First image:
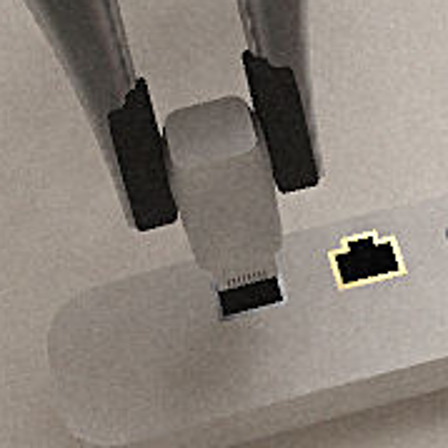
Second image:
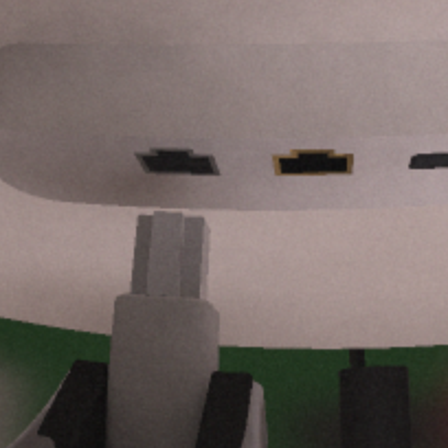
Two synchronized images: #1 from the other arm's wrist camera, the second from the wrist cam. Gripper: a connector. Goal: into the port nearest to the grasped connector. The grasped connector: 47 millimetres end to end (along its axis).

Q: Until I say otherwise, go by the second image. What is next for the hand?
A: It's lined up and straight, so push it straight in.

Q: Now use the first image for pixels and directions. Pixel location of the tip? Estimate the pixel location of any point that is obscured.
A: (244, 269)

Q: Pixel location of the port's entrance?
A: (249, 293)

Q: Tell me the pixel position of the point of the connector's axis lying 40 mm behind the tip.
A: (215, 154)

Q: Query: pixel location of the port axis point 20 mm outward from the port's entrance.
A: (237, 246)

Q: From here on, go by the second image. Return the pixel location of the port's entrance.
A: (178, 164)

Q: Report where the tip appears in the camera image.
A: (174, 221)

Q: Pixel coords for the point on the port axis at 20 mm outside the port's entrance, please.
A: (168, 269)

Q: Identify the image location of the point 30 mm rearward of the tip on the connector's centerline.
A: (163, 390)

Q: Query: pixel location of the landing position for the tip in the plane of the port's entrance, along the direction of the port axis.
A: (179, 165)

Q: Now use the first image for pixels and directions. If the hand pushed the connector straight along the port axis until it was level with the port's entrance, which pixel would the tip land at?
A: (251, 293)
